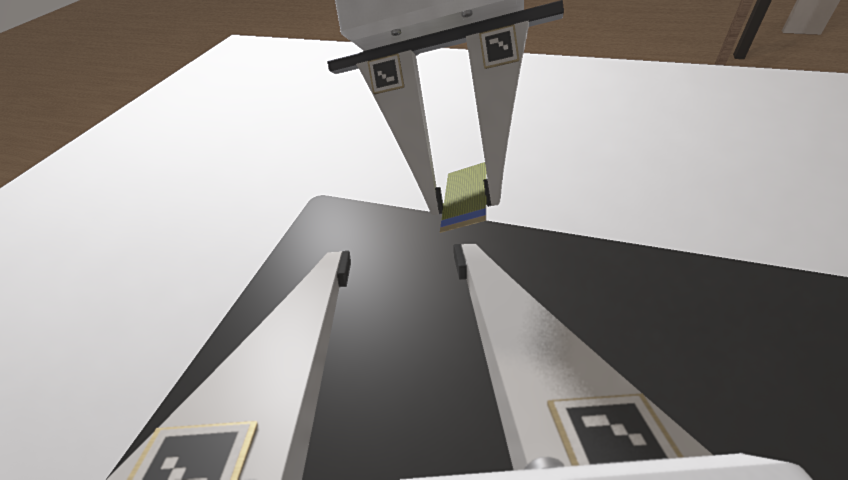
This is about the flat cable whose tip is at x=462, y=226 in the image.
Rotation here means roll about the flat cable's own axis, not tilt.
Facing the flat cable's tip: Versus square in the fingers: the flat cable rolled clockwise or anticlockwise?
anticlockwise
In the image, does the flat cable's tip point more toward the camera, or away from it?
toward
